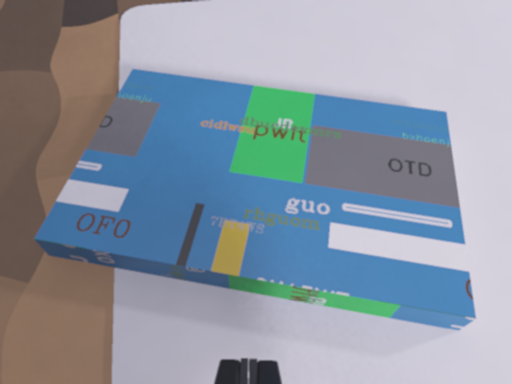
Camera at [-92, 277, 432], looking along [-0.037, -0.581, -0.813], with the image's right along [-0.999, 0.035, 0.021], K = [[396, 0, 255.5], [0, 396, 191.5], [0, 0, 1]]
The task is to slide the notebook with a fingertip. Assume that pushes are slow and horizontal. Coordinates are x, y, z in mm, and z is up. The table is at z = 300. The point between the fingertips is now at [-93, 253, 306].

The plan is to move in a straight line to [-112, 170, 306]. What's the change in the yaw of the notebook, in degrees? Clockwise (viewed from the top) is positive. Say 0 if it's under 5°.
-16

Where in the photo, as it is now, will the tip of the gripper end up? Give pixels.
[288, 158]

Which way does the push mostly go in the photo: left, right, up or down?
up
